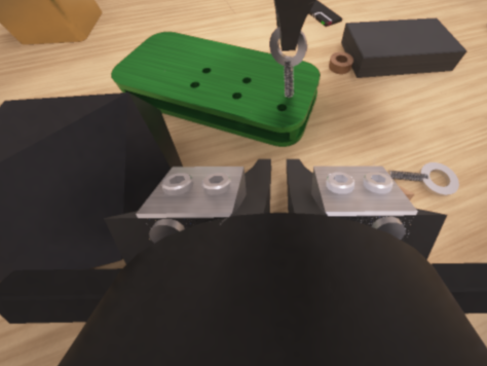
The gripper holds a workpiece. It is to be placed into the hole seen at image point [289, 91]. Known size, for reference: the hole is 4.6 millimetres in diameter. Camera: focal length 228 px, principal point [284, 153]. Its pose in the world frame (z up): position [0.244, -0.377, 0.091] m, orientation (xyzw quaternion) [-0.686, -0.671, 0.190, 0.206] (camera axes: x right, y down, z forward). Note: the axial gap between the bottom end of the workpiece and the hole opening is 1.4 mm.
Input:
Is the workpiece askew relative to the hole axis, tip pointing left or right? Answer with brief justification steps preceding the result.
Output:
Tip at [289, 95]
10 mm back along its center line: [288, 74]
If it were straight, that would be at [289, 77]
The difference has a component of 1.2 px left
At about 2.34 px/mm, that's 1.2 / 2.34 = 0.5 mm
Its upper end leans asin(0.5 / 10) = 3° that way, so its tip points right
Final answer: right

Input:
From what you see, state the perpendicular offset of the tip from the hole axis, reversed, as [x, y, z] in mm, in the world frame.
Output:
[-4.4, 0.5, 0.0]

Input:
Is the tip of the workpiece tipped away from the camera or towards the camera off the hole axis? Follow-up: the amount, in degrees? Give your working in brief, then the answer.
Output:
If it were straight, the workpiece would be seen about 47° from end-on
It's seen about 63° from end-on
Its upper end leans 63 - 47 = 16° away from the camera, so its tip points towards the camera
Final answer: towards, 16 degrees

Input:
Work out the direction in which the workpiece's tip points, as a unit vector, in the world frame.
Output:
[0.28, 0.03, -0.96]

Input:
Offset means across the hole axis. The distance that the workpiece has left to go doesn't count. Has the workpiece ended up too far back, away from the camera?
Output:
No

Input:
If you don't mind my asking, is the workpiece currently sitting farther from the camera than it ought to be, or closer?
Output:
closer
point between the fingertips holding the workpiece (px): [285, 41]
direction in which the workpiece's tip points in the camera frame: [0.03, 0.75, 0.66]
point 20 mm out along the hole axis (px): [291, 52]
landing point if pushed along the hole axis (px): [288, 97]
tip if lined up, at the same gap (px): [289, 88]
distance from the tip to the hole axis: 4.5 mm
